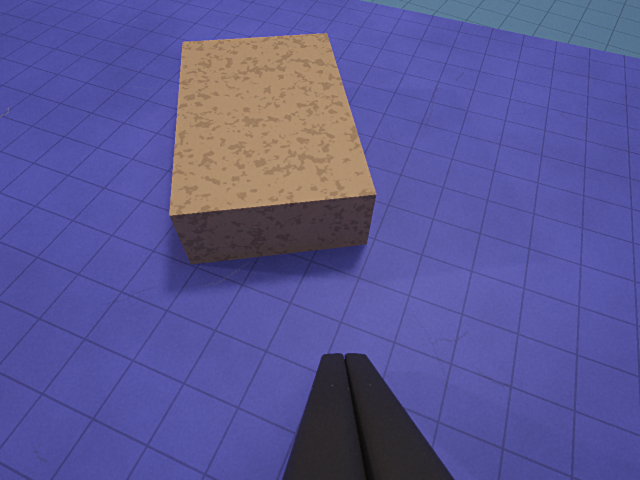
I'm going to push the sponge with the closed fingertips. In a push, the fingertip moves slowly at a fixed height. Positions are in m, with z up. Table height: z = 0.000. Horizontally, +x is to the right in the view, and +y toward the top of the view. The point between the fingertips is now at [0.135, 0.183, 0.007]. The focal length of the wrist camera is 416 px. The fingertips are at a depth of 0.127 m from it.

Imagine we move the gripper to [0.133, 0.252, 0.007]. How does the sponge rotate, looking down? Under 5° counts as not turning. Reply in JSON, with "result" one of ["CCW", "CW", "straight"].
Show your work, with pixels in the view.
The push goes from [343, 358] to [332, 191].
In the view, it goes mostly up.
The center of mass is at [267, 134]. Projected to the push's height, it's at [268, 147].
The push's line passes right of the center of mass.
Pushing up, right of the center of mass, turns it counterclockwise.
Answer: {"result": "CCW"}
